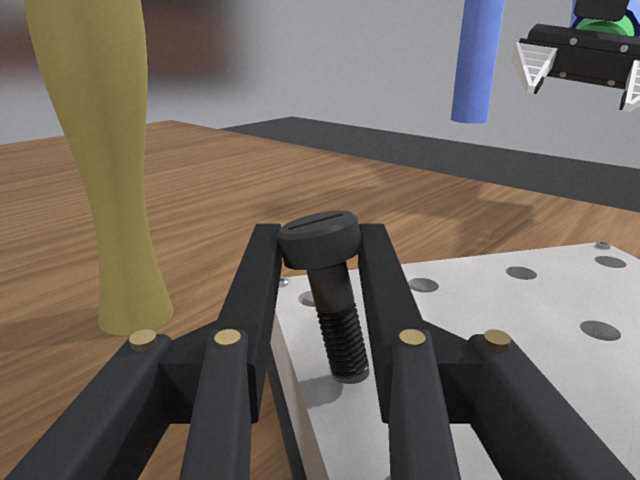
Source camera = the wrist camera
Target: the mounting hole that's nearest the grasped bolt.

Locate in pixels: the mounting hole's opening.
(348, 370)
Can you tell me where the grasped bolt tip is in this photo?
(350, 368)
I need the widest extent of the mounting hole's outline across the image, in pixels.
42
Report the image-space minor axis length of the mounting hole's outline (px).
26
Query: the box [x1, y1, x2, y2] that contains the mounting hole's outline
[328, 357, 369, 384]
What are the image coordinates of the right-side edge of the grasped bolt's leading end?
(369, 365)
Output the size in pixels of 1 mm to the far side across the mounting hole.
2.0
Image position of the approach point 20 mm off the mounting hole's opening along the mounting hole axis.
(350, 315)
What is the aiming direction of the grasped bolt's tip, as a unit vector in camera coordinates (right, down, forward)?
[0.22, 0.94, 0.26]
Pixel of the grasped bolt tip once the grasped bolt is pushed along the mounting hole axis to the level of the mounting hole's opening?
(349, 380)
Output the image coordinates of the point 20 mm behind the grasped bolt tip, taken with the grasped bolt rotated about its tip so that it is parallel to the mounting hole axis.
(351, 311)
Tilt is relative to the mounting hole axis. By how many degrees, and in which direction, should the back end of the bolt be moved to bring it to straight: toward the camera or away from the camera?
6°, toward the camera
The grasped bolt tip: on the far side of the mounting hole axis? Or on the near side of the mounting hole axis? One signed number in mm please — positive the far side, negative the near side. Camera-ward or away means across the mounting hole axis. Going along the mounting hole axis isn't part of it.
-5.0
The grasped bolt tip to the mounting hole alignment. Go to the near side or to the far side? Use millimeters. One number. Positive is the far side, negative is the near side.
5.0
